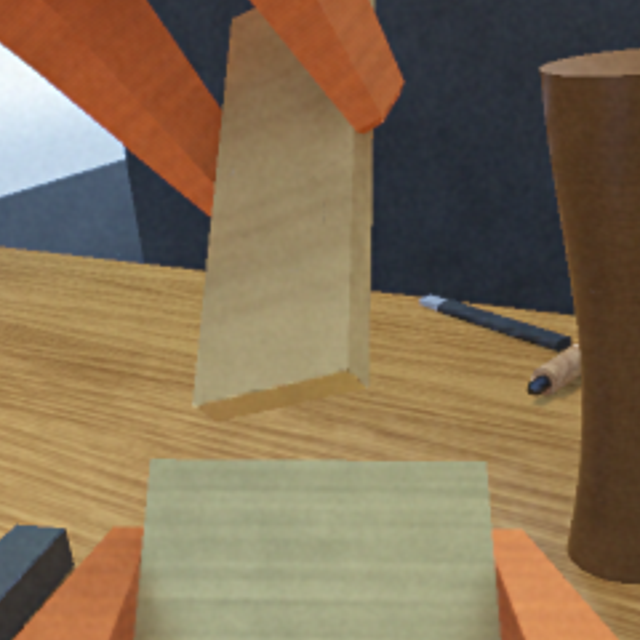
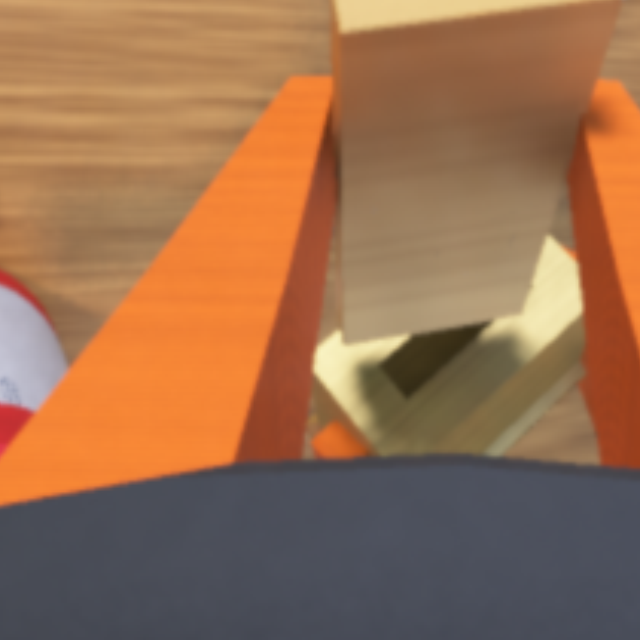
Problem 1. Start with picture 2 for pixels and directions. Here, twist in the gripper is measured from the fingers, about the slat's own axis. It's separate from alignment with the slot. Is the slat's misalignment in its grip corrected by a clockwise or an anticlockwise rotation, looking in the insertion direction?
Clockwise
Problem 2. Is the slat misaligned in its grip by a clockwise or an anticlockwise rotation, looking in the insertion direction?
Anticlockwise
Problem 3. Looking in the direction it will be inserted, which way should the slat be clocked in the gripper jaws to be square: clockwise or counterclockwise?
Clockwise
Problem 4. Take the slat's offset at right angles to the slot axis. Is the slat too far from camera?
No
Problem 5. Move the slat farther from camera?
Yes
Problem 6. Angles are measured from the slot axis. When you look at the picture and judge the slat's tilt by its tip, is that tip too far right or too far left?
The tip is too far left.
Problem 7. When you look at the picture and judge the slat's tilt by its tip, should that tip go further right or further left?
The tip should go further right.
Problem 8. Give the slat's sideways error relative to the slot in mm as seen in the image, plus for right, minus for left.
-3 mm
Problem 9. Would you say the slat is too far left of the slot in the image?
Yes
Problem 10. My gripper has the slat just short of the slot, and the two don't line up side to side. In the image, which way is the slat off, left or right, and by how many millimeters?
Left, 3 mm
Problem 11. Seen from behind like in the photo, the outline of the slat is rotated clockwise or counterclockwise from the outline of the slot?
clockwise
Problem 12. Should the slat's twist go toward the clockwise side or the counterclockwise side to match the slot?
counterclockwise
